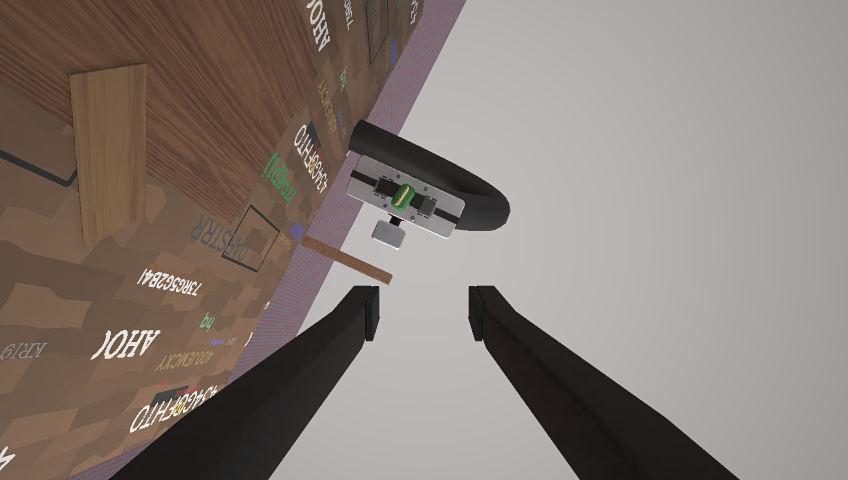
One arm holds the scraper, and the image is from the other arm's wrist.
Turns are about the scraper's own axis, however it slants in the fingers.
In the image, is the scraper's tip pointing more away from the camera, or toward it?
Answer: Toward
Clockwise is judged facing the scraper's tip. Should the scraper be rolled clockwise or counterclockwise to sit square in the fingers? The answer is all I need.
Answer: Counterclockwise
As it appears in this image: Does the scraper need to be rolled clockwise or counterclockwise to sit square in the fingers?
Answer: Counterclockwise
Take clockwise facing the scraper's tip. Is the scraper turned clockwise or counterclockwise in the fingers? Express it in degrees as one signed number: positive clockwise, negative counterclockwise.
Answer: 10
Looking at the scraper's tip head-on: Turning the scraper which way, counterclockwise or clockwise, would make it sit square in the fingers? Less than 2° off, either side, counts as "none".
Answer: Counterclockwise
